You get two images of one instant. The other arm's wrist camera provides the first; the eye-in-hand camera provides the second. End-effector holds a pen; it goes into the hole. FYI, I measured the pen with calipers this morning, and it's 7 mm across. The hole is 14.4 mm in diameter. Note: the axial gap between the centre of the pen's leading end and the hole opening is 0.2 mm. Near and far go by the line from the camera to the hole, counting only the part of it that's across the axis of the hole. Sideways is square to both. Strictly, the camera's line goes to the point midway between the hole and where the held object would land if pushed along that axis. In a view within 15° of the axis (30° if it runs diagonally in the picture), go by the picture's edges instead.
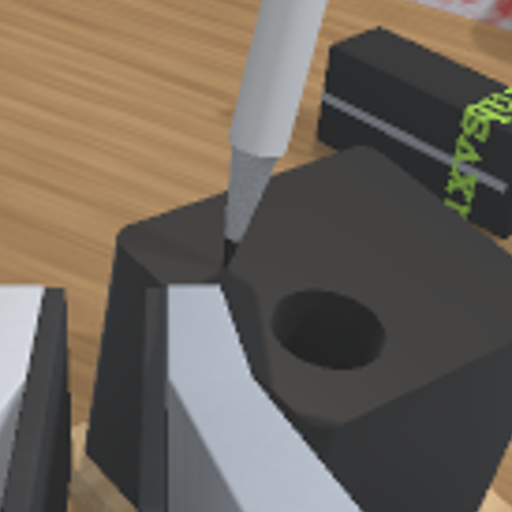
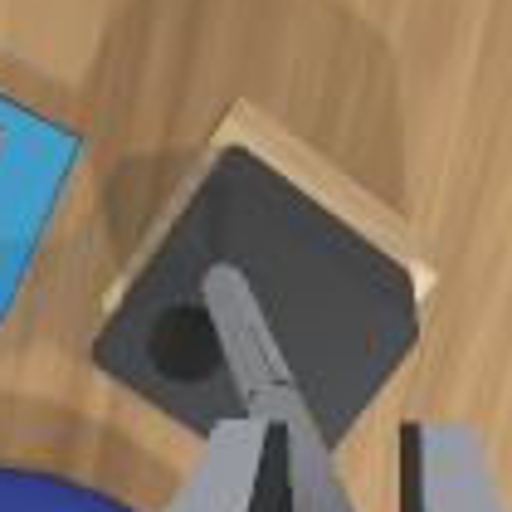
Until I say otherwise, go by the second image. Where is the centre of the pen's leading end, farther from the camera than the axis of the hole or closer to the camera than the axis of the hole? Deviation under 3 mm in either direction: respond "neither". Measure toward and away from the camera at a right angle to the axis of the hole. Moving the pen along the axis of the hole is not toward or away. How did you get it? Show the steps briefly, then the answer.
The second image: leading end at [214, 263], hole at [186, 343]
The first image: leading end at [225, 266], hole at [328, 328]
Let g be the gap along the axis, d the offset away from the second image's camera, and s the offset to the right in the second image
s ≈ -1.1 mm
In the second image it looks -14.6 mm out along the axis: 0.31 g + 0.95 d + 0.01 s = -14.6
In the first image it looks 3.8 mm out along the axis: 0.78 g - 0.28 d + 0.57 s = 3.8
Solving: g = 0.1 mm, d = -15.4 mm
Final answer: Closer

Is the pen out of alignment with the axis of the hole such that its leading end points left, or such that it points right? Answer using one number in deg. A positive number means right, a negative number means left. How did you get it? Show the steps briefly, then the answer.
Leading end at [214, 263]
50 mm back along its center line: [250, 348]
If it were straight, that would be at [176, 347]
The difference has a component of 67.4 px right
At about 7.33 px/mm, that's 67.4 / 7.33 = 9.2 mm
Its rear end leans asin(9.2 / 50) = 11° that way, so its leading end points left
Final answer: -11
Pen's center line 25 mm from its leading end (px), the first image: [275, 75]
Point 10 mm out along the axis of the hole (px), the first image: [347, 264]
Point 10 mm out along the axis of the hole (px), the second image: [178, 360]
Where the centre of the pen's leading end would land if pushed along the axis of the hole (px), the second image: [214, 262]
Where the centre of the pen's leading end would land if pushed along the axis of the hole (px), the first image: [225, 267]

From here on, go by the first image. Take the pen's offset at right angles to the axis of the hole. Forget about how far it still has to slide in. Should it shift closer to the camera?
Yes
